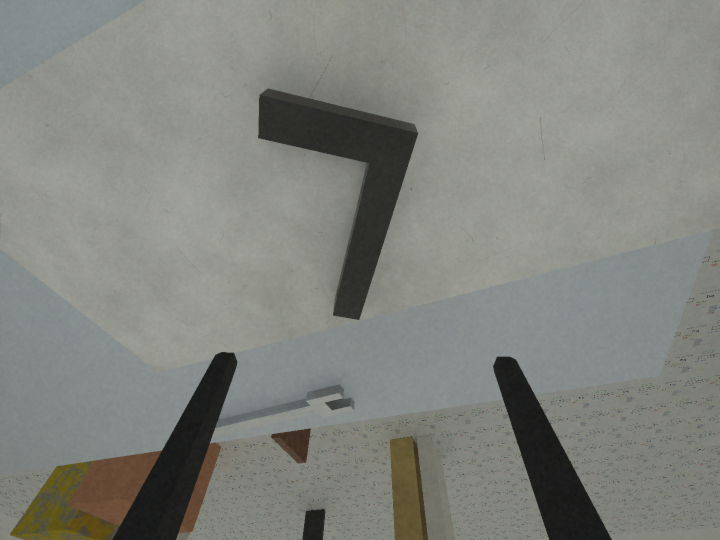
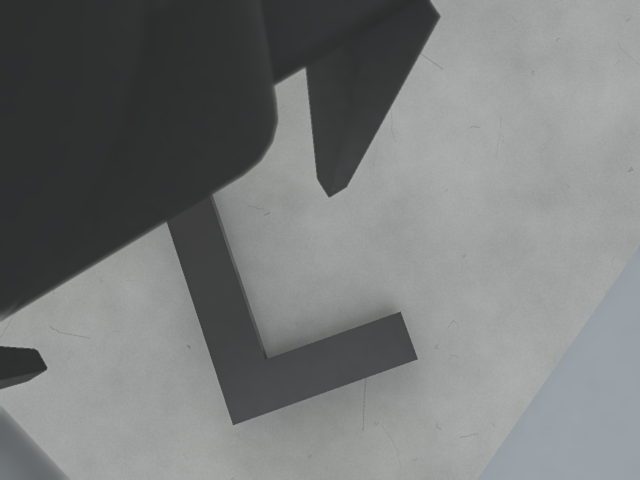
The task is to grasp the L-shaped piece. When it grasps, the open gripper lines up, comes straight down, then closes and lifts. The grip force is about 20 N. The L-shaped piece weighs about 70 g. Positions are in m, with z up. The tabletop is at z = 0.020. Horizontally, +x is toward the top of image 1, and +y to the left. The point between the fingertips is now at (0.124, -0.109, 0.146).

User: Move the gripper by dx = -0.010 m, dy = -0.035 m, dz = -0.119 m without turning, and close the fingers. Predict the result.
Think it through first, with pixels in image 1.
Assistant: Open fingertips: (350, 218) and (489, 219)
Their height above the table: 0.007 m
Way in: clear.
The fingers overlap it by 0.011 m from their tips.
Width at the pads: 0.021 m
Once gripped, the pads press on it about 5° from head-on.
Weight: about 70 g
Center of mass: (355, 207), 0.014 m horizontally from the middle of where it's gripped
The pads can hold that.
Answer: It's held firmly, and lifts cleanly.

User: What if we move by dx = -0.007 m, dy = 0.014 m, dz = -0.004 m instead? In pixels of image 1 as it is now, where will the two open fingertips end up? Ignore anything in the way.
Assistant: (207, 360) and (449, 364)

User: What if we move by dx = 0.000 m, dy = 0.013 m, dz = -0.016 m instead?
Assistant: (214, 323) and (447, 327)

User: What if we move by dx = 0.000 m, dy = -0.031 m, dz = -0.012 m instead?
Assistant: (327, 333) and (569, 336)

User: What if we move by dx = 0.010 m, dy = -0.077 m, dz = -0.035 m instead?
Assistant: (440, 275) and (663, 278)
